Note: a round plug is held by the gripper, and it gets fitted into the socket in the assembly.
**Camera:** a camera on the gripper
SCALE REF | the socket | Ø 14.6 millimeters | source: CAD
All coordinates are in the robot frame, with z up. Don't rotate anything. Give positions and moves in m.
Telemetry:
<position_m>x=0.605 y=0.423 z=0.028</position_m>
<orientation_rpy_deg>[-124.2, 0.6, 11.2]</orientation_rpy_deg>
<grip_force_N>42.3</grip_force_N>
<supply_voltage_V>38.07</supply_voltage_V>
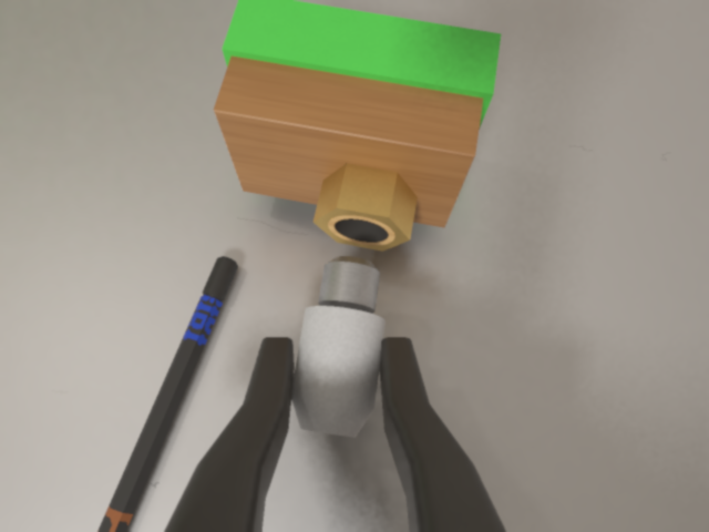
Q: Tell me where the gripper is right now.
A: x=0.605 y=0.423 z=0.028
